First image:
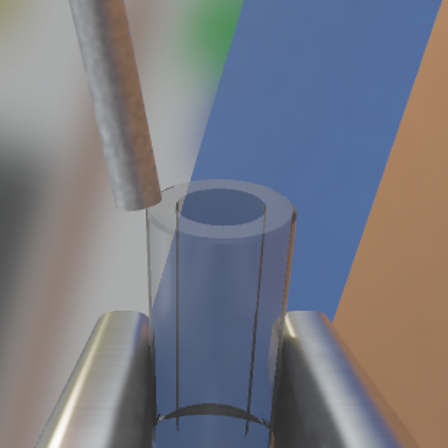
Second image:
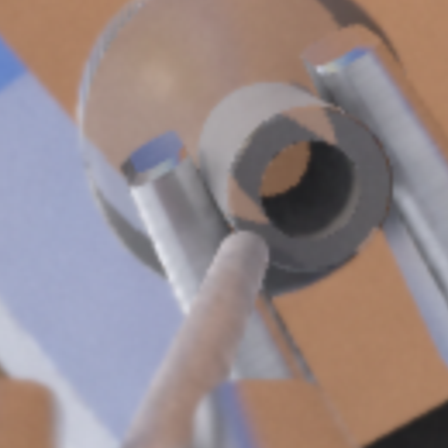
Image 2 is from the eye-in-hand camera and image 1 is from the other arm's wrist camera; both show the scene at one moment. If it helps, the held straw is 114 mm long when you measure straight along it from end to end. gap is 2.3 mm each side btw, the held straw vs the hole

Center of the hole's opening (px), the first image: (221, 206)
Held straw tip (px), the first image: (139, 202)
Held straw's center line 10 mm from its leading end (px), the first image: (116, 97)
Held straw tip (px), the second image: (243, 255)
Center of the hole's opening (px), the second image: (310, 190)
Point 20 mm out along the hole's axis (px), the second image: (349, 224)
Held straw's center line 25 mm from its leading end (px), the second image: (219, 315)
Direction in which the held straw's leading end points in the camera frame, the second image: [0.19, -0.30, 0.93]
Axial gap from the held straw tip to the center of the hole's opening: 1.2 mm
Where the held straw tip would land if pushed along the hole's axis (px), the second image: (242, 253)
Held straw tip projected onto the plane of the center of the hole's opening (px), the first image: (139, 214)
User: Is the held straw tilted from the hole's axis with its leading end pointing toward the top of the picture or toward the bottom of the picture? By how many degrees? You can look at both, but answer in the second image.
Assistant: 1 degree up
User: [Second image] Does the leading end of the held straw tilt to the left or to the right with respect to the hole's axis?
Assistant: Right
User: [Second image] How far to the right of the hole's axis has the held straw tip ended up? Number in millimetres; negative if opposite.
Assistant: -6.1
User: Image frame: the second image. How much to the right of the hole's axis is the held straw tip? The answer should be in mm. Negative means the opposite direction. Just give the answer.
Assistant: -6.1
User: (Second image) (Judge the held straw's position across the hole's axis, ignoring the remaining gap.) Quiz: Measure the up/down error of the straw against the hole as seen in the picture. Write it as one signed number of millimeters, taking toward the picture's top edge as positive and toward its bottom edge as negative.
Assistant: -5.9 mm
